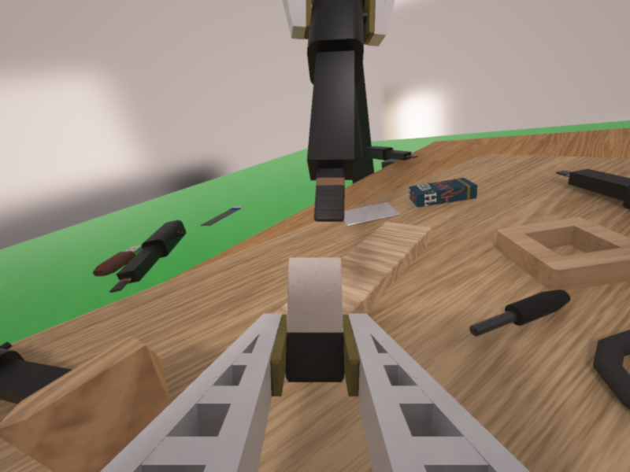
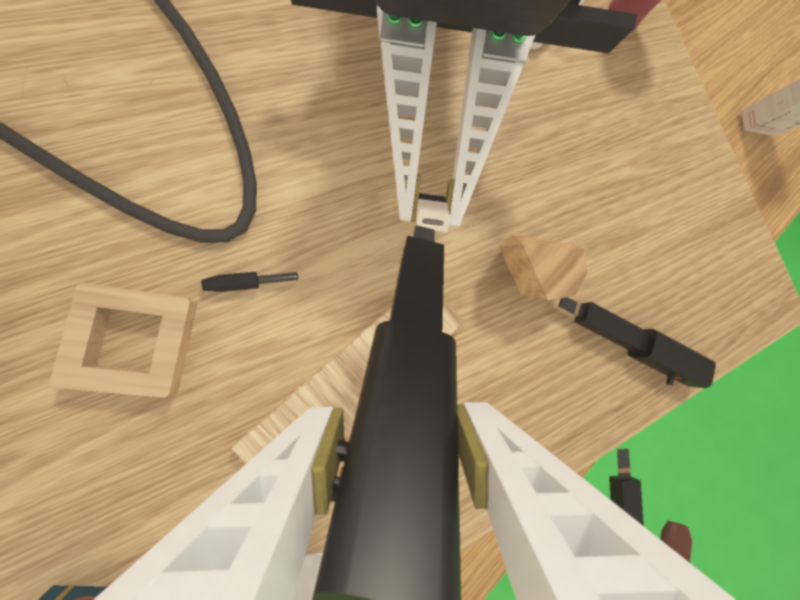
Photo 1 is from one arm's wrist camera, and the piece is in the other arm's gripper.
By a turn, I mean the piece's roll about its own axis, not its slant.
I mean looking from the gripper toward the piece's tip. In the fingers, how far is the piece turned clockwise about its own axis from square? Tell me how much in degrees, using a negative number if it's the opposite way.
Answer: 13
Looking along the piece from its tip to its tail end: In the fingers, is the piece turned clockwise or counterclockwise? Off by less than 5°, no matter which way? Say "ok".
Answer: Counterclockwise
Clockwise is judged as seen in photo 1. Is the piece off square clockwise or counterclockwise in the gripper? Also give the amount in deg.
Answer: 13° counterclockwise
